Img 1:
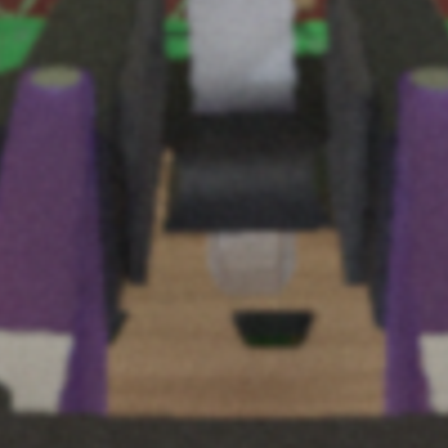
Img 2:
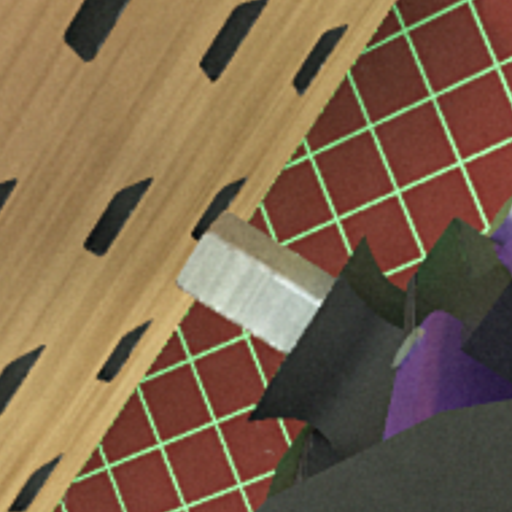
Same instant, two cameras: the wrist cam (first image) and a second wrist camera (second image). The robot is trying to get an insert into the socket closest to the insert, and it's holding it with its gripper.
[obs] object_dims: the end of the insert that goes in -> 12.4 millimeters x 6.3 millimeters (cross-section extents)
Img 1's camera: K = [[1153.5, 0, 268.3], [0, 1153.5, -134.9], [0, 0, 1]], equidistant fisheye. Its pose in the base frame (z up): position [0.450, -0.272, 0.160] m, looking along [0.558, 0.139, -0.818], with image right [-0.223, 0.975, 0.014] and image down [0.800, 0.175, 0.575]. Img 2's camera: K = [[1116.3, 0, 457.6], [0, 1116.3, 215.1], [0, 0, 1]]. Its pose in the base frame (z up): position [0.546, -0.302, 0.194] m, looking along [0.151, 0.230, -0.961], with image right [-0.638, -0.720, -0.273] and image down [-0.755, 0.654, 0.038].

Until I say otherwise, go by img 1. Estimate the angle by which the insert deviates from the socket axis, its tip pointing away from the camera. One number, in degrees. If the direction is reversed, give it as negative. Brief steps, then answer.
Tip at [252, 282]
30 mm back along its center line: [245, 104]
If it were straight, that would be at [253, 146]
The difference has a component of 48.5 px further from the camera
At about 5.82 px/mm, that's 48.5 / 5.82 = 8.3 mm
Its tail end leans asin(8.3 / 30) = 16° that way, so its tip points nearer to the camera
Final answer: -16
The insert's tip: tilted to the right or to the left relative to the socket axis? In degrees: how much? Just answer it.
3° right
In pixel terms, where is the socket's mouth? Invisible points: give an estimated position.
[273, 329]
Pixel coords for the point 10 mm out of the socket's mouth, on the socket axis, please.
[274, 293]
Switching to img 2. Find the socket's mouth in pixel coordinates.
[114, 218]
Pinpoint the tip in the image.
[195, 252]
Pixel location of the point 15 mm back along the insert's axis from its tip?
[295, 314]
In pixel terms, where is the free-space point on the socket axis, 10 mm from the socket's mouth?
[170, 265]
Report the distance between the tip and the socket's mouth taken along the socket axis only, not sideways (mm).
11.5
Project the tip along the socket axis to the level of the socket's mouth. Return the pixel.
[131, 198]
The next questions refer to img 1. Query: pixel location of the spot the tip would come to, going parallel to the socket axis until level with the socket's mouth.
[252, 324]
